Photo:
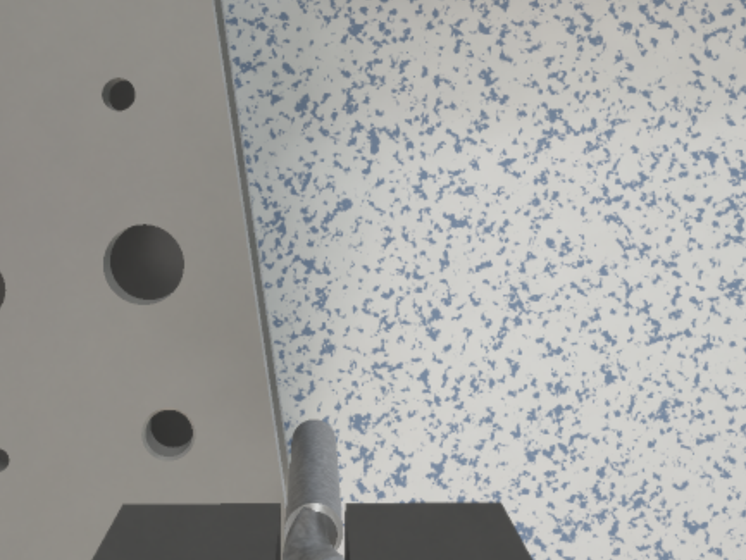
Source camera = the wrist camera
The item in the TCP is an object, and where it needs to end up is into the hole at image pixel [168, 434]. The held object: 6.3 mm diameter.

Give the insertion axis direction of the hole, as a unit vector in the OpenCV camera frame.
[-0.03, -0.01, 1.00]

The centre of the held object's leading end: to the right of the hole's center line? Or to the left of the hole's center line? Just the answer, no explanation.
right

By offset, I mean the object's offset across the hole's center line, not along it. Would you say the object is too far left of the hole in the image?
No

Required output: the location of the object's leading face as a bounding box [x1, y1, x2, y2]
[296, 422, 331, 457]

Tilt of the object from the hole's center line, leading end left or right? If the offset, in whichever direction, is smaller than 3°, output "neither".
neither

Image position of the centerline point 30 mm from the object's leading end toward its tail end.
(313, 525)

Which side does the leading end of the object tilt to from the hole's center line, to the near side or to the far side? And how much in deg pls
0°

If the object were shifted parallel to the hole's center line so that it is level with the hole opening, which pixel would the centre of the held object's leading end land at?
(313, 436)

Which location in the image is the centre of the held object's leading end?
(313, 440)

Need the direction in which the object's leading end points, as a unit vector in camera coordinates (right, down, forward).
[-0.02, 0.00, 1.00]

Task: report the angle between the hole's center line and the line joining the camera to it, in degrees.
19°

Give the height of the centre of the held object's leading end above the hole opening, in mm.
2 mm
